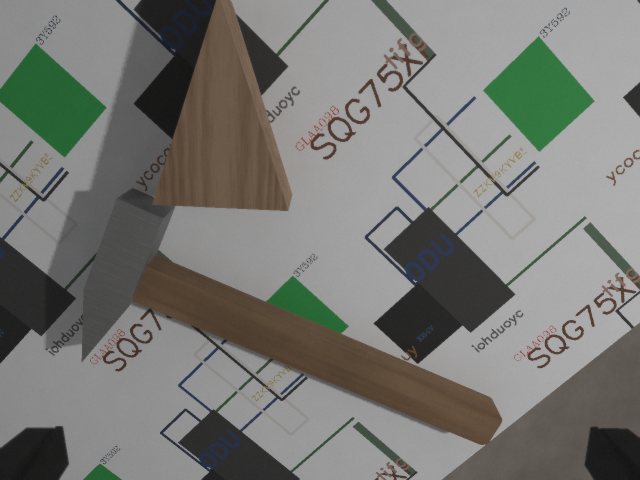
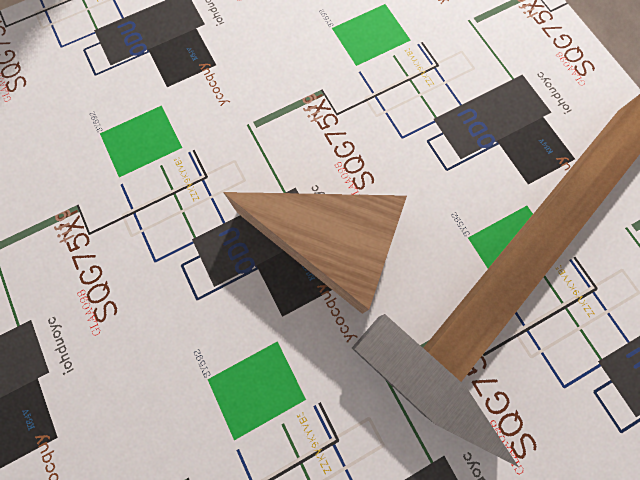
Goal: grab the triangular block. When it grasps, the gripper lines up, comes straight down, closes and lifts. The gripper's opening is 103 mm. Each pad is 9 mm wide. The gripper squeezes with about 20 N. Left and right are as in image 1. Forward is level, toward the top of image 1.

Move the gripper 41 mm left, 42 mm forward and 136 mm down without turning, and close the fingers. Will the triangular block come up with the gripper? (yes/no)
no
